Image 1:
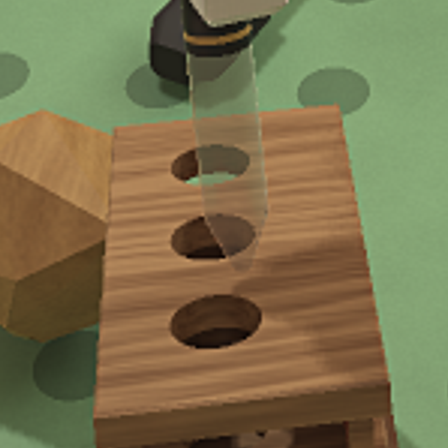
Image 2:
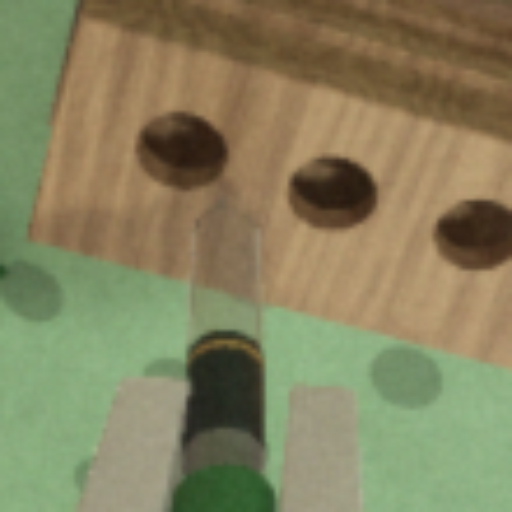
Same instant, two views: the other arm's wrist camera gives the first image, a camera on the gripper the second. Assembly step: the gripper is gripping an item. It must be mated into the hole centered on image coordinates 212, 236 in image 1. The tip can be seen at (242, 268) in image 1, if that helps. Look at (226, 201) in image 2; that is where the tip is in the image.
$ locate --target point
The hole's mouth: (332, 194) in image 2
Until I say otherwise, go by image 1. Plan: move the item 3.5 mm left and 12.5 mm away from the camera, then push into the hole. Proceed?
No. Swing the item's tail end 5° toward the camera, pivoting on its tip. Then make that move, and push it straight in.
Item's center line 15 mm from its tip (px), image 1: (230, 155)
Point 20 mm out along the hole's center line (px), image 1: (202, 98)
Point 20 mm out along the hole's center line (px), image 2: (325, 295)
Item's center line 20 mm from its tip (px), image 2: (225, 304)
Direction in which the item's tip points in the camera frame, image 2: [-0.07, -0.56, 0.83]
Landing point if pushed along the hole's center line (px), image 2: (228, 190)
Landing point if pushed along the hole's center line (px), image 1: (243, 286)
